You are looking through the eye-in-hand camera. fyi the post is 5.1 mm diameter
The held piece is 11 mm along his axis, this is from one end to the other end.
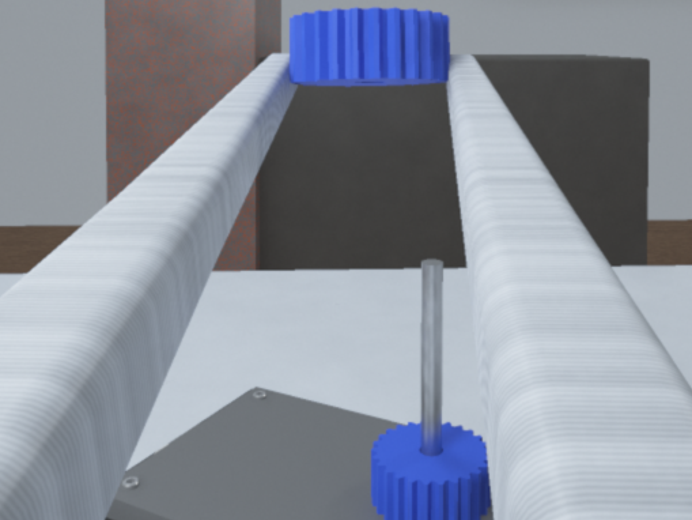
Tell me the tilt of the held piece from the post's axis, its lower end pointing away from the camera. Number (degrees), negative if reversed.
-6

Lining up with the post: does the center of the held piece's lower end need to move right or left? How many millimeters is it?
13 mm right

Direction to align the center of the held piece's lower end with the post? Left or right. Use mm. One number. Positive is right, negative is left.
13

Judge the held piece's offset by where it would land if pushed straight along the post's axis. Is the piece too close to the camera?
Yes.

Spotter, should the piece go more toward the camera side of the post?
No

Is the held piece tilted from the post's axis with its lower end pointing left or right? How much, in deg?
1 deg right

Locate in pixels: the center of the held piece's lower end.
(370, 82)

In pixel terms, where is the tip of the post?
(432, 262)

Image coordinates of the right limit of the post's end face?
(442, 262)

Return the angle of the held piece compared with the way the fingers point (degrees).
111

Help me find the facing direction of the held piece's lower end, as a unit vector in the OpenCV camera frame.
[0.02, 1.00, -0.07]

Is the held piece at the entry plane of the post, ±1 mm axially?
No

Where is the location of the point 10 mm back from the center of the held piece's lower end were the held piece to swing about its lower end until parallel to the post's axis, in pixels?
(370, 25)

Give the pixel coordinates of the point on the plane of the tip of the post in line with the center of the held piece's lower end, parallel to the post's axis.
(369, 330)
